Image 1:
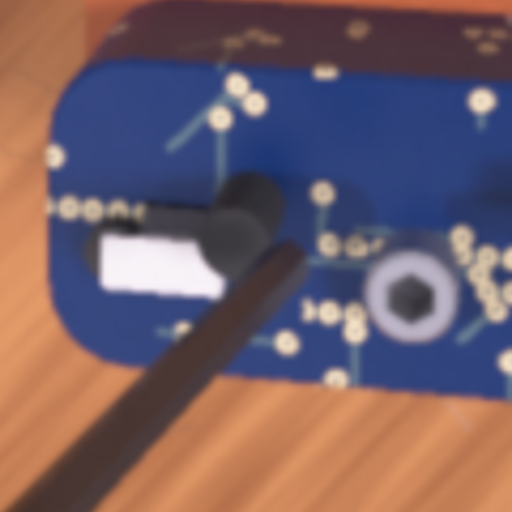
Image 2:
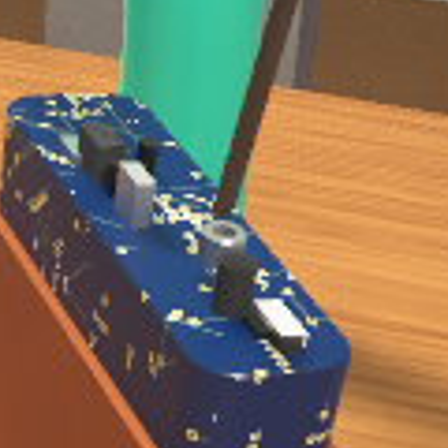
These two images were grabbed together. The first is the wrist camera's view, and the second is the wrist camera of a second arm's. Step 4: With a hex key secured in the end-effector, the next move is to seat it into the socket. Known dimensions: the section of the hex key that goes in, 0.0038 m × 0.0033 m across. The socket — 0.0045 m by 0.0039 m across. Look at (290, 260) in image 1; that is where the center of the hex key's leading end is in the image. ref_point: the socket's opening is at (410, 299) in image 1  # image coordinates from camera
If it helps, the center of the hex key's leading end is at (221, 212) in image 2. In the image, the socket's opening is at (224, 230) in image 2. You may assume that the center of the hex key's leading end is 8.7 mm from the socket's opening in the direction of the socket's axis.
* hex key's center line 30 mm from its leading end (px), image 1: (127, 430)
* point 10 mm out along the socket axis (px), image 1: (399, 354)
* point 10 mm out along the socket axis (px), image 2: (234, 176)
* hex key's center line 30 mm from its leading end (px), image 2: (269, 54)
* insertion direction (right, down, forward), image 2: [-0.22, 0.83, 0.52]
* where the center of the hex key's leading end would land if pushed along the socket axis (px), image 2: (212, 260)
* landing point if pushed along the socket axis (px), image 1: (305, 218)

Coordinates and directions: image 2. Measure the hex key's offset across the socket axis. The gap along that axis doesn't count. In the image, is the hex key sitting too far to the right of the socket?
No

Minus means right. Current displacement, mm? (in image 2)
1.0 mm

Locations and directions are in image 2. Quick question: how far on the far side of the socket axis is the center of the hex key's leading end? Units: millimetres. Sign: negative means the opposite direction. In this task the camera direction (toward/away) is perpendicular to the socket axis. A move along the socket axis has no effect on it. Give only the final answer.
-10.7

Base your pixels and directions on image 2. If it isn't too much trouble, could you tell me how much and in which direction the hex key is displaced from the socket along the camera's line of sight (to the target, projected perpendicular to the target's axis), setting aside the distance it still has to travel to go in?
10.7 mm toward the camera

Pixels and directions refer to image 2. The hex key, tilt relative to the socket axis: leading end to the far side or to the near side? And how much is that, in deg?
far side, 11°

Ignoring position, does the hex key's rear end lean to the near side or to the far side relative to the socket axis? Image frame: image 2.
near side

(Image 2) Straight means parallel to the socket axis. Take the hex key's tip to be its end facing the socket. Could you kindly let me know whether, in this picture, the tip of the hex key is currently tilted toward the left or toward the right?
The tip is tilted toward the left.

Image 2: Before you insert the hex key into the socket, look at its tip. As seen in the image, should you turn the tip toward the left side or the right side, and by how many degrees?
The right side, 5 degrees

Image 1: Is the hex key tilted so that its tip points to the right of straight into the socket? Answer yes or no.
yes

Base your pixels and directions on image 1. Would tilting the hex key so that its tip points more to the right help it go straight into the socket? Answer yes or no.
no
